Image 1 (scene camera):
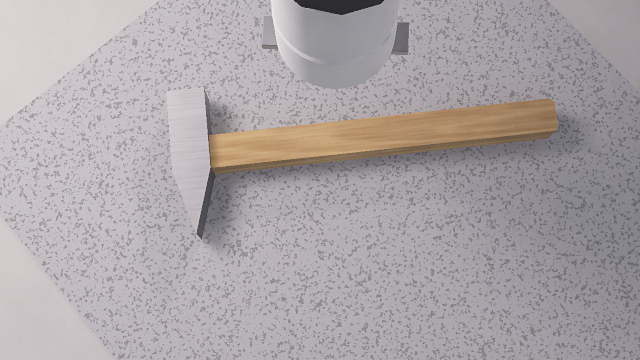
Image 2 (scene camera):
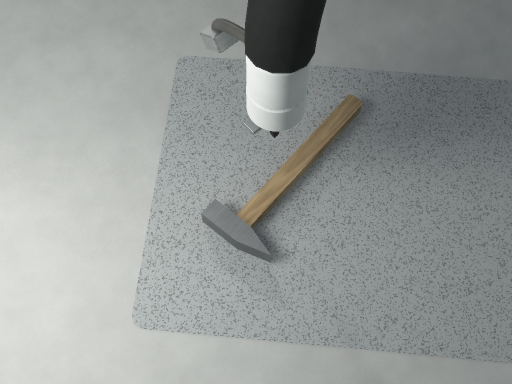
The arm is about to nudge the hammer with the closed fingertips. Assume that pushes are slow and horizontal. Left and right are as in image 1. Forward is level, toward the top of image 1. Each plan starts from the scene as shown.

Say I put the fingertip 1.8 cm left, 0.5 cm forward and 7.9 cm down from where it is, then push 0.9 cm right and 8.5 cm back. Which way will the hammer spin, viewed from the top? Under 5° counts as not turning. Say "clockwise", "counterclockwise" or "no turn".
clockwise

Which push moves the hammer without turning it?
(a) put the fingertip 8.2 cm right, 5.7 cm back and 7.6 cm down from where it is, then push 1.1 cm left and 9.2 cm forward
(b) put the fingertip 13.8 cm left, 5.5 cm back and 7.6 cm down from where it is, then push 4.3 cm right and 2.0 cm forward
(b)

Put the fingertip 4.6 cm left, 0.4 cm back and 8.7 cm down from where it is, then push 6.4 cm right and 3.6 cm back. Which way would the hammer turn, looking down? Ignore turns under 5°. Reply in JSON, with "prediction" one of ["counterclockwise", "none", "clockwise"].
{"prediction": "clockwise"}

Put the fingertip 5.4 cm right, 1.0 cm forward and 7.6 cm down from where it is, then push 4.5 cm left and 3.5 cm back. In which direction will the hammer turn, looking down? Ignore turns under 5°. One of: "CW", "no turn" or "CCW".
CW

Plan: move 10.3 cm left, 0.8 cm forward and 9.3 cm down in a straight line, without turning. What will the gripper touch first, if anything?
The hammer

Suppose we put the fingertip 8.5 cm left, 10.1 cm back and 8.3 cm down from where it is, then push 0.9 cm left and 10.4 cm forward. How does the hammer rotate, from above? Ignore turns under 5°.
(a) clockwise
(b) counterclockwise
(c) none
a

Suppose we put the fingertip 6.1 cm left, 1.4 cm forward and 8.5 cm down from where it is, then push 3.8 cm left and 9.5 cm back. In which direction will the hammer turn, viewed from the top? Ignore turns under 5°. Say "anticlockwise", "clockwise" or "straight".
clockwise

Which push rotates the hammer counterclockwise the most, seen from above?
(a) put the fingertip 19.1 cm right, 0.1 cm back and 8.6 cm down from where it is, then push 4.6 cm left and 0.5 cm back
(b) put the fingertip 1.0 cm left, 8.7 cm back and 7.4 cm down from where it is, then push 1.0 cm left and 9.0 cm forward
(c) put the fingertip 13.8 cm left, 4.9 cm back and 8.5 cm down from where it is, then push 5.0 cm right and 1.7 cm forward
(b)
